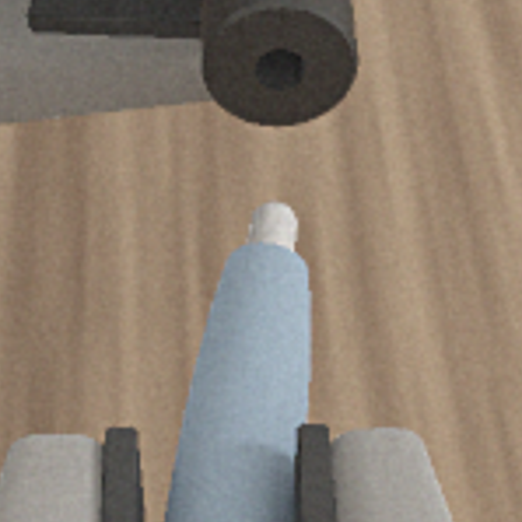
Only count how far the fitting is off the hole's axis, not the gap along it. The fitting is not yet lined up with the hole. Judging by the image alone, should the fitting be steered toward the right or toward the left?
Toward the right
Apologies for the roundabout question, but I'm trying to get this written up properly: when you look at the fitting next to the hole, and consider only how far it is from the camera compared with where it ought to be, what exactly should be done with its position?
Move it closer to the camera
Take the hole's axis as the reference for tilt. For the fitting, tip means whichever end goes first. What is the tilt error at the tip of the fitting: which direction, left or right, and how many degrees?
Right, 8°
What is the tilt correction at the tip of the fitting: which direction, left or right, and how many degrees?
Left, 8°
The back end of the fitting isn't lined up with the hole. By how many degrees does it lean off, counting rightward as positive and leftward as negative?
-8°
